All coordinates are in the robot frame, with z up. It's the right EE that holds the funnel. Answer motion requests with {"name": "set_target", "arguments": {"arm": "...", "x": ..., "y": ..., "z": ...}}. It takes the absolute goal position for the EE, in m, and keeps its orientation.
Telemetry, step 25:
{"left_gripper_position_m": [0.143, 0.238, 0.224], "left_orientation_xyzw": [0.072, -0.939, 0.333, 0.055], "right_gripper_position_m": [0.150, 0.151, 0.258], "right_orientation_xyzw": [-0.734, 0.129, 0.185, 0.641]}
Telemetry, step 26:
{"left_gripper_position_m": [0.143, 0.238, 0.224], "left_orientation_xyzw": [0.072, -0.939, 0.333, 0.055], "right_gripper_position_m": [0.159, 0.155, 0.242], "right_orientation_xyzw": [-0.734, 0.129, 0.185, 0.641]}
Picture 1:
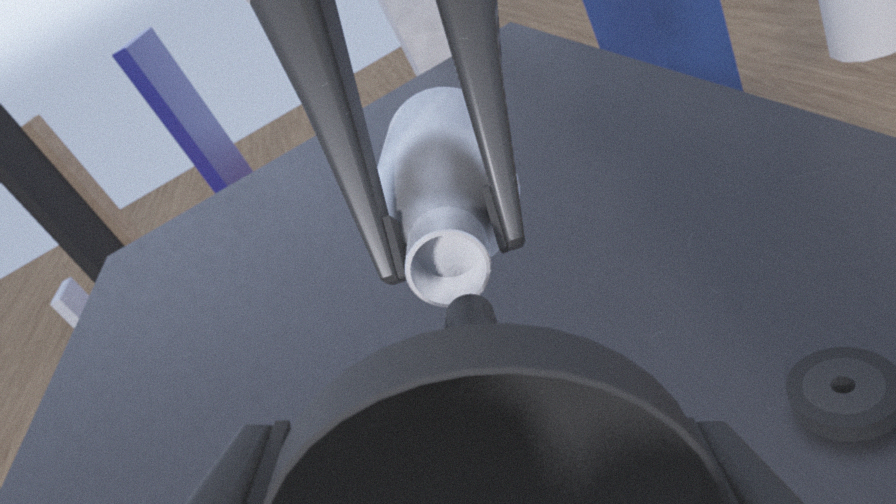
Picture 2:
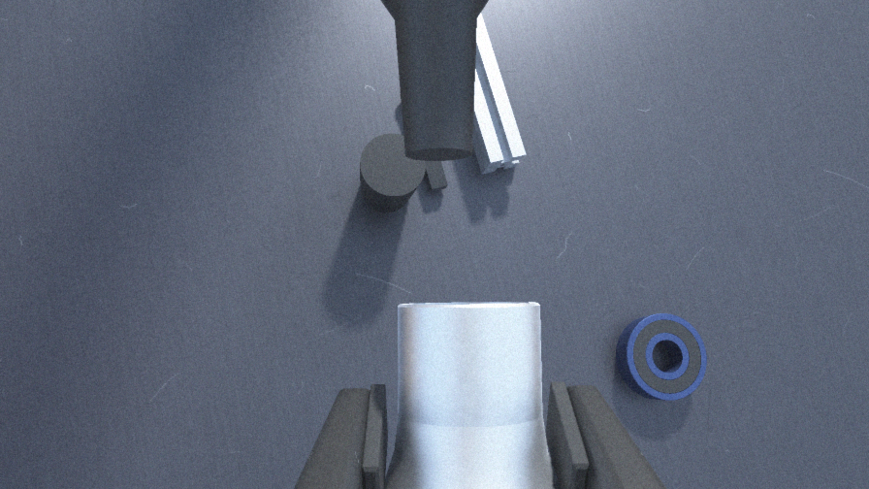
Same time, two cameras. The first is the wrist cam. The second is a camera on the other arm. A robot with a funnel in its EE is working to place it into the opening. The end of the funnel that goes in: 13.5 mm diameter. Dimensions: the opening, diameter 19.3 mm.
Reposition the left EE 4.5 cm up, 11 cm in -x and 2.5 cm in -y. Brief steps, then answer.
Now at [0.143, 0.238, 0.224]
Move by [-0.110, -0.025, 0.045]
x: 0.143 - 0.110 = 0.033
y: 0.238 - 0.025 = 0.213
z: 0.224 + 0.045 = 0.269
=> {"name": "set_target", "arguments": {"arm": "left", "x": 0.033, "y": 0.213, "z": 0.269}}
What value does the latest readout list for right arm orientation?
[-0.734, 0.129, 0.185, 0.641]
